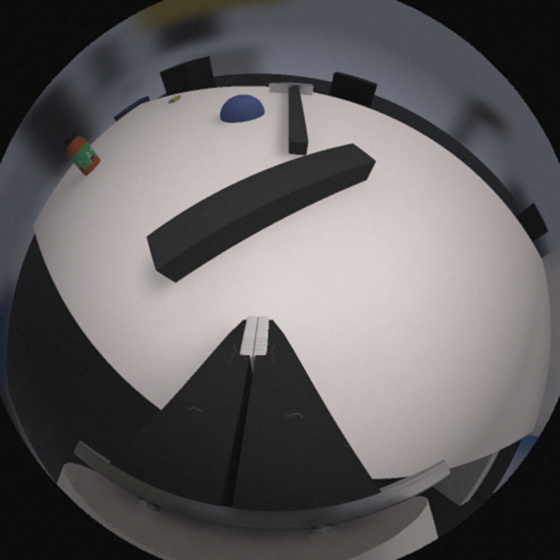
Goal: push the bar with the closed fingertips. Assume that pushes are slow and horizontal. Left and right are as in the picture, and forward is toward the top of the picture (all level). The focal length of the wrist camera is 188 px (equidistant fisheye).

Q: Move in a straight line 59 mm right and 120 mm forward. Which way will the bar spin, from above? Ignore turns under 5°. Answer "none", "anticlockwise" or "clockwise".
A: anticlockwise

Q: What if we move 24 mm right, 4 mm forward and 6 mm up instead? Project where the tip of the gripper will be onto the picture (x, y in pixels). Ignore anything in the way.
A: [306, 319]

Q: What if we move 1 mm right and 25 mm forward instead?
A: [262, 284]
